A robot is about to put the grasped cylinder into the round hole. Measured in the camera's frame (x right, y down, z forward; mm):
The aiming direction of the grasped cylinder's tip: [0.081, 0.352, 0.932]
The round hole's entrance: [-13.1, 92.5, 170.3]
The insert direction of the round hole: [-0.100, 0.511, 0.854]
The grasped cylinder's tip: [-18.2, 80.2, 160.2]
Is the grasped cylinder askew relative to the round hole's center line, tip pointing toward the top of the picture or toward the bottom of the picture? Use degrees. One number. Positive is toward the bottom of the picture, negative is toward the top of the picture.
-10
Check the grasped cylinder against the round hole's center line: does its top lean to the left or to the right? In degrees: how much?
10° left
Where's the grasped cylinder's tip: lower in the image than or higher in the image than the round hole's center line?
higher
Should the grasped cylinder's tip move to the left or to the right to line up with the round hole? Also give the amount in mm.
6.6 mm right
